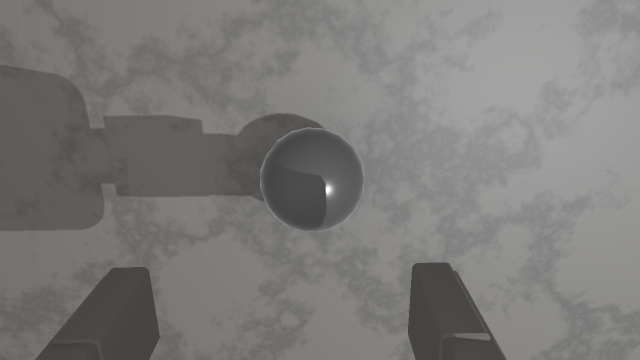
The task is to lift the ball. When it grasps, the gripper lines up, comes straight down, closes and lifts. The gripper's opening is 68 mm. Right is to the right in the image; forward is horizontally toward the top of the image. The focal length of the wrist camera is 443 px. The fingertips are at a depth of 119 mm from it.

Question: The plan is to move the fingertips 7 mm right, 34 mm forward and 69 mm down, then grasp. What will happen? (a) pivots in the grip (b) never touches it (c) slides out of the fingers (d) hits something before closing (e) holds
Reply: c

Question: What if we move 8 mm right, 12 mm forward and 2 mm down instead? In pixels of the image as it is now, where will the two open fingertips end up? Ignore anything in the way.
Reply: (182, 260) and (440, 256)

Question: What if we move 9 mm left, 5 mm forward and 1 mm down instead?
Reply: (118, 287) and (375, 283)

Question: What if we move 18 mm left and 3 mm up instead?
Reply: (84, 311) and (344, 306)

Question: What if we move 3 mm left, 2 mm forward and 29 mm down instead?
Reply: (175, 245) and (382, 242)

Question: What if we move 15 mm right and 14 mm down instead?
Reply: (222, 276) and (451, 272)

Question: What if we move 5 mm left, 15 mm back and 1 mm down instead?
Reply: (145, 345) and (387, 342)
